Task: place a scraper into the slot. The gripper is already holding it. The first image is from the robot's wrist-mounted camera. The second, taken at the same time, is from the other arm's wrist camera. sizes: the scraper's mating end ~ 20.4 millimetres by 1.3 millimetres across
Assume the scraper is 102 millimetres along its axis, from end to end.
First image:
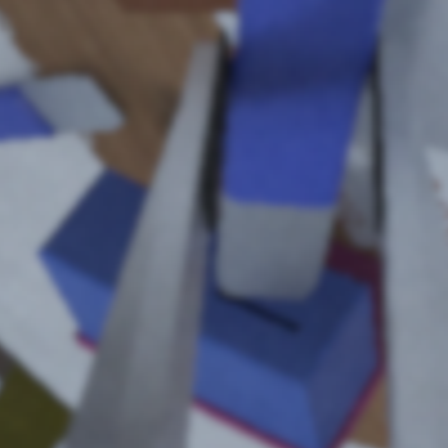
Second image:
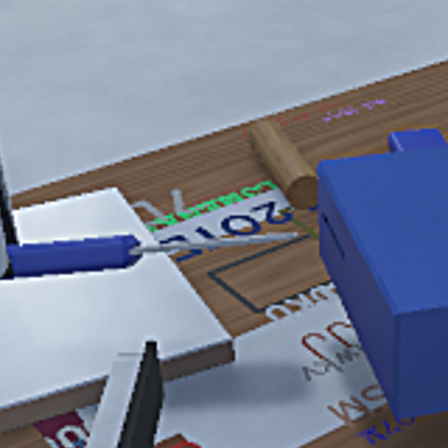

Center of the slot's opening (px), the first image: (257, 310)
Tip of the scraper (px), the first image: (264, 295)
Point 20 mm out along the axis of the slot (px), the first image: (244, 263)
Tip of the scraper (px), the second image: (297, 235)
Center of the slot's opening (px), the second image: (333, 235)
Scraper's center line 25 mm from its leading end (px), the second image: (199, 244)
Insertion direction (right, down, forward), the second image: [0.96, -0.15, 0.24]
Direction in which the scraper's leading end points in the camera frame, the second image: [0.99, -0.10, 0.05]
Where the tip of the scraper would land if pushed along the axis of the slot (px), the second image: (330, 230)
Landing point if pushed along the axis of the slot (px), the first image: (269, 314)

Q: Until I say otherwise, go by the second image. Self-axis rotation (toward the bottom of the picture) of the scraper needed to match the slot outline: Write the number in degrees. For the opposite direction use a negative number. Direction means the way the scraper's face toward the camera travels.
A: 28.5

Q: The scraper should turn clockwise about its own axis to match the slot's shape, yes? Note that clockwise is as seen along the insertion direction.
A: Yes

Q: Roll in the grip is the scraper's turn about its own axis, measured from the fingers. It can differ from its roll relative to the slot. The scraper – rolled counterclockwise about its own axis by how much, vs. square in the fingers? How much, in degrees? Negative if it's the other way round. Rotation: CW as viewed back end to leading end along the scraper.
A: 0.1

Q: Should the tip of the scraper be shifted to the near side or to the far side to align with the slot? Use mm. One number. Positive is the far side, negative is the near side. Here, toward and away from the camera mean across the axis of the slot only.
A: -2.7

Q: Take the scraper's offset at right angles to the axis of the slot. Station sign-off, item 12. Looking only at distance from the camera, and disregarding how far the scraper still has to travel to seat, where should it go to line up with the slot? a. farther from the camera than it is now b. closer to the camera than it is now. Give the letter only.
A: b

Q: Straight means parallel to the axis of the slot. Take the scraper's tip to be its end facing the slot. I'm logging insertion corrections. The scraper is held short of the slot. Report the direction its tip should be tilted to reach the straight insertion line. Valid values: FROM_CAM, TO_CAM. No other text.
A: FROM_CAM

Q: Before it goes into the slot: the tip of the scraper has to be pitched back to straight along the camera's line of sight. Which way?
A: Away from the lens

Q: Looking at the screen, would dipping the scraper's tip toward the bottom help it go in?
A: No

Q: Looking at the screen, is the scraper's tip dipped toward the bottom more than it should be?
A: Yes

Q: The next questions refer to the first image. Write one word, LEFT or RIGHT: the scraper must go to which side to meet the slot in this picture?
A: LEFT

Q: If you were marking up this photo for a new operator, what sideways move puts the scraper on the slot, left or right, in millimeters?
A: Left, 2.3 mm
